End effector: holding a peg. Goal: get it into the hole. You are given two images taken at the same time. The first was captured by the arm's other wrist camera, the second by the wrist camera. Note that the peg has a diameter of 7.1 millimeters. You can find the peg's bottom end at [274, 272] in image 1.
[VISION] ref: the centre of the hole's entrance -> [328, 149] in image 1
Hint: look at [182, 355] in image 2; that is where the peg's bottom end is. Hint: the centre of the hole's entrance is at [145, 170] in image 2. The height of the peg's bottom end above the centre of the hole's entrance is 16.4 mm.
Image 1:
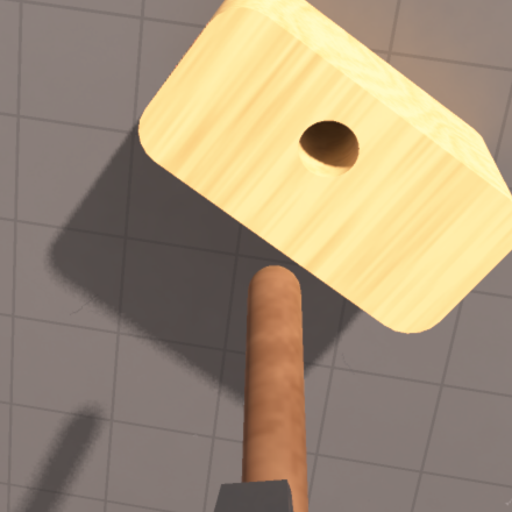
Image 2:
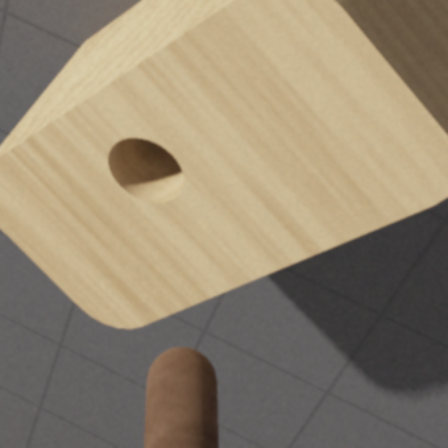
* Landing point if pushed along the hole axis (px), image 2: [232, 250]
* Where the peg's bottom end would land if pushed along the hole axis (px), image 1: [281, 217]
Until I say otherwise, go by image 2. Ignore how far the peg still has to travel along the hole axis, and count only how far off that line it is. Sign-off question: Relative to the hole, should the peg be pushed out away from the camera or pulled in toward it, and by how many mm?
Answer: In toward the camera, 4.6 mm
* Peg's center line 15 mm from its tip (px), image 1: [274, 369]
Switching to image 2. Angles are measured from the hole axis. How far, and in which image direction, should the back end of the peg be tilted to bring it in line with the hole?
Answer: 18.6° to the left
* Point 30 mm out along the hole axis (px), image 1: [327, 245]
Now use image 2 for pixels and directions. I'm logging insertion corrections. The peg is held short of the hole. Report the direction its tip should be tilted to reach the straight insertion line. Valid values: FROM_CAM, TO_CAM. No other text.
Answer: TO_CAM
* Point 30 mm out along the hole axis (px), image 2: [20, 372]
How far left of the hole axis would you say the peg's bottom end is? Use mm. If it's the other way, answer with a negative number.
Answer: -12.9
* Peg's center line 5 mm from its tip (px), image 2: [181, 395]
